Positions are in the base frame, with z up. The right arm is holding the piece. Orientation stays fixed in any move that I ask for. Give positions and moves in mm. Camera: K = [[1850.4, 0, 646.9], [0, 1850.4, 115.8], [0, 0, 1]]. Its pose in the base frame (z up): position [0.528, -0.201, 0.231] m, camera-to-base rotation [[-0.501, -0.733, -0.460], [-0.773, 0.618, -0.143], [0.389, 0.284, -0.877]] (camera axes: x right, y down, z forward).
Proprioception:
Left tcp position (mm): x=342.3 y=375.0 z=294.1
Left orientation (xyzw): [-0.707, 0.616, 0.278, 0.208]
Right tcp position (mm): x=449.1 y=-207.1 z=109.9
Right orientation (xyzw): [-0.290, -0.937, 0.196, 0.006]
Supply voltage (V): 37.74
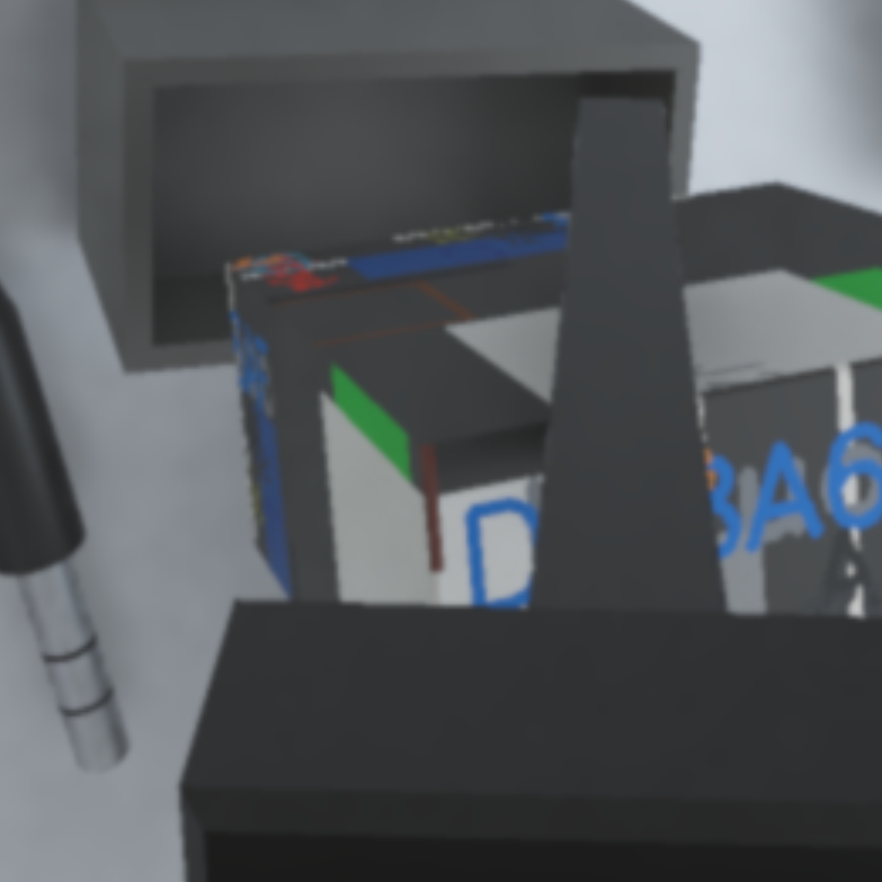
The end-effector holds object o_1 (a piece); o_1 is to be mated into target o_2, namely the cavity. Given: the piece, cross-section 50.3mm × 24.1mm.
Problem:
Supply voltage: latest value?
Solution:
37.74 V
